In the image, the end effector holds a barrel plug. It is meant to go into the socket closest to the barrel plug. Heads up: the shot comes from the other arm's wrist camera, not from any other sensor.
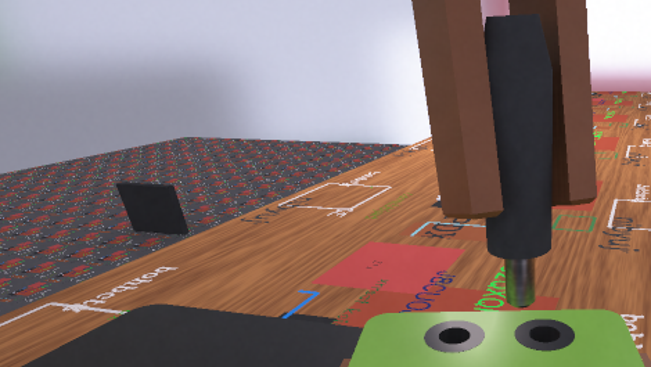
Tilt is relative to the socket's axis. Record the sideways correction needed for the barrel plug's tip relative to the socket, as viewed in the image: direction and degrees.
Left, 2°

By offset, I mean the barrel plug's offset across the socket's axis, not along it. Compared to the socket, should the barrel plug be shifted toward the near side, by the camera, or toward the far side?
Toward the far side, 1 mm.

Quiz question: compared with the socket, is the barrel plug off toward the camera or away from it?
Toward it

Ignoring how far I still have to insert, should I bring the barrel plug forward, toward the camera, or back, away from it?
I should bring it back.

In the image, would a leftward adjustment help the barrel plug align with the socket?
No

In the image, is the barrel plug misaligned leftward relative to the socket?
Yes
